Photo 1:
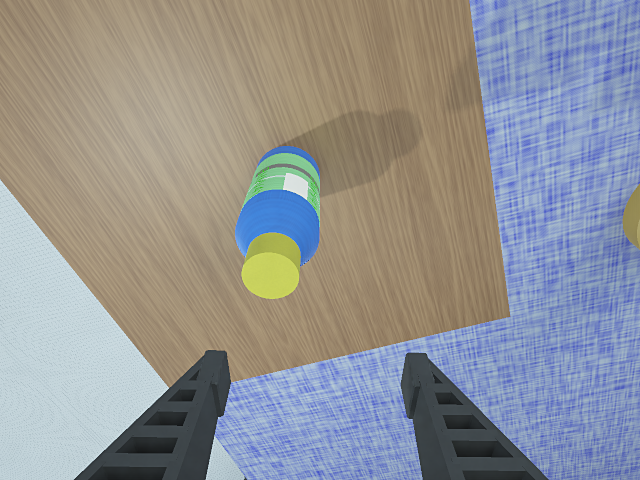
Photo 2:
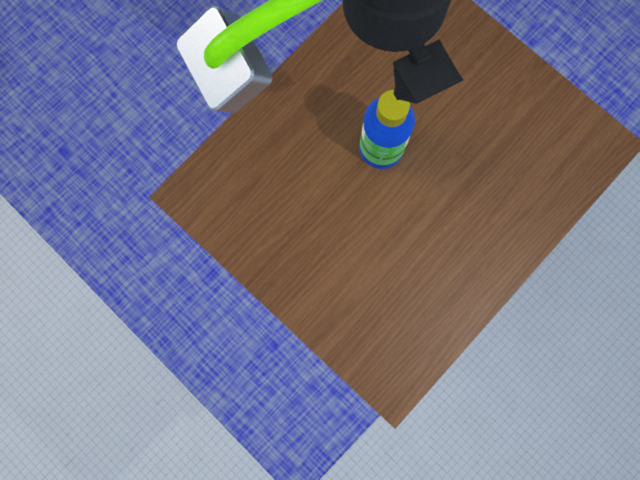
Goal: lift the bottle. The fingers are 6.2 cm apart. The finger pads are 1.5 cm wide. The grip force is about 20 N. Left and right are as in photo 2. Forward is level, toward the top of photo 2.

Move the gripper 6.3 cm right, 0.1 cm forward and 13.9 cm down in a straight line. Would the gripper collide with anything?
No
